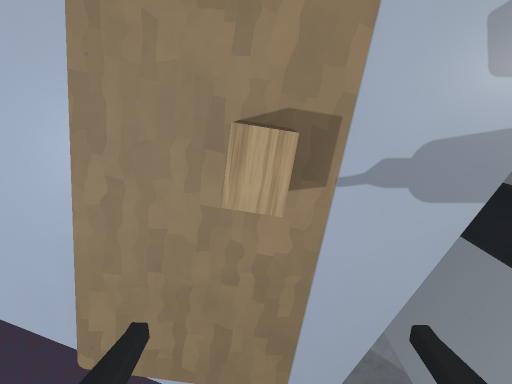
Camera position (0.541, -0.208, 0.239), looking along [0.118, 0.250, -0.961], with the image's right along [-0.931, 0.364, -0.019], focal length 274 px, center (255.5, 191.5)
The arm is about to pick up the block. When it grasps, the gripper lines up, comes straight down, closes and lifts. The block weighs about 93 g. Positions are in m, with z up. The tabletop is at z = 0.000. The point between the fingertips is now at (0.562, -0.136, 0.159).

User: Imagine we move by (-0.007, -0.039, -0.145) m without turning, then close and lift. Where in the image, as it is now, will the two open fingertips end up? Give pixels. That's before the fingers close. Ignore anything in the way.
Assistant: (204, 158) and (316, 158)

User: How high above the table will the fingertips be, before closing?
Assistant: 0.015 m

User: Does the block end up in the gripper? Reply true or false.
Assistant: true
